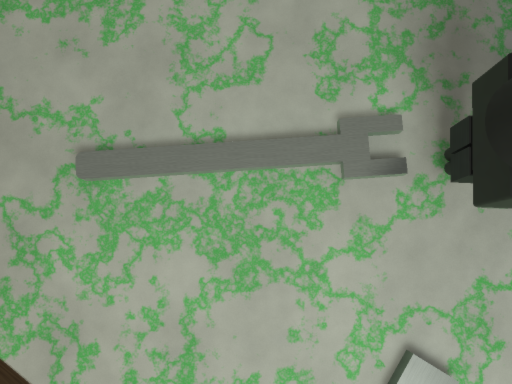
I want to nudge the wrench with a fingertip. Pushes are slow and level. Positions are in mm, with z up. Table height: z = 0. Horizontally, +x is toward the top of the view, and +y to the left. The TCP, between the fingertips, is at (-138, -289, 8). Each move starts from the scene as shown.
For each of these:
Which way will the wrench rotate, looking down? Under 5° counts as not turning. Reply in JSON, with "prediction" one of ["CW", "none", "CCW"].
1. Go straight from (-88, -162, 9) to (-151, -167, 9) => {"prediction": "CW"}
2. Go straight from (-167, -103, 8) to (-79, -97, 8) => {"prediction": "CW"}
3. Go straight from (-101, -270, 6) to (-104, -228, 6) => {"prediction": "none"}
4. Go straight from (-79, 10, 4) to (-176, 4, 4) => {"prediction": "CCW"}
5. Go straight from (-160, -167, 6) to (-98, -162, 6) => {"prediction": "CCW"}
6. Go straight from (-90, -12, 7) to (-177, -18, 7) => {"prediction": "CCW"}
